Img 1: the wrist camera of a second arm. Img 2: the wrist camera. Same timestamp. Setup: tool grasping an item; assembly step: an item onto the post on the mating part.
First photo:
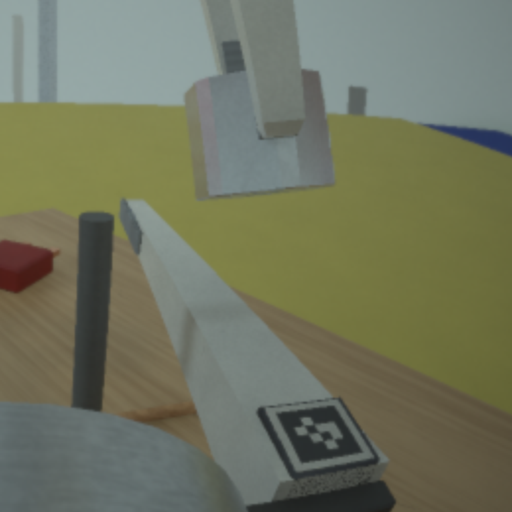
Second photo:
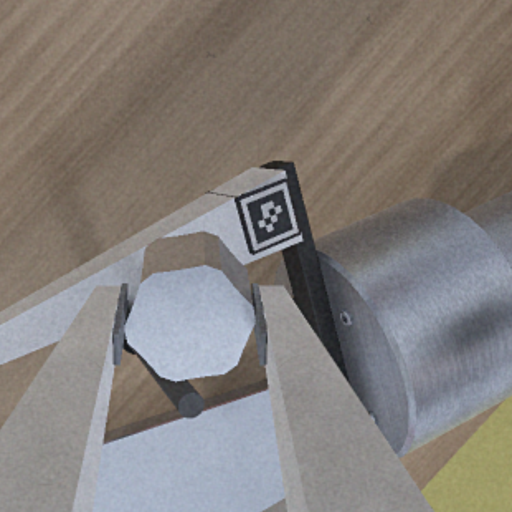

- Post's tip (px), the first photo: [96, 216]
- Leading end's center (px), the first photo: [265, 193]
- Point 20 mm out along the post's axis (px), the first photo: [99, 114]
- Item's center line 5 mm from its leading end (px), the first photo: [262, 167]
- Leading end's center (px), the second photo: [189, 285]
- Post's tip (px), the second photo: [191, 405]
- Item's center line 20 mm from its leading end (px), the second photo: [189, 321]
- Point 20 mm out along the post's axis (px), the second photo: [216, 436]
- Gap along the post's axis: 6.1 mm
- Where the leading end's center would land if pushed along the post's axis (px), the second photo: [182, 279]
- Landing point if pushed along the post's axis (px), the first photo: [262, 223]
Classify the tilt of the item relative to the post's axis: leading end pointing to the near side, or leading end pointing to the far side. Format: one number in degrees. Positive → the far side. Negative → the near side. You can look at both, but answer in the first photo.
-17
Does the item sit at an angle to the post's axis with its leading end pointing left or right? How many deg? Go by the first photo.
Right, 10 deg
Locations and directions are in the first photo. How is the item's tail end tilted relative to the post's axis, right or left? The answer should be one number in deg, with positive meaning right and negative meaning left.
-10
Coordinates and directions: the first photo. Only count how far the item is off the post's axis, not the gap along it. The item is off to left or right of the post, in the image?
Right
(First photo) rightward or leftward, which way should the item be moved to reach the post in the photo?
leftward
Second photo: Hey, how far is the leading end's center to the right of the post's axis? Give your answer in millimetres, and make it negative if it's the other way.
-2.3
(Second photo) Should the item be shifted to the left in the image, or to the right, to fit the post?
It should be shifted to the right.
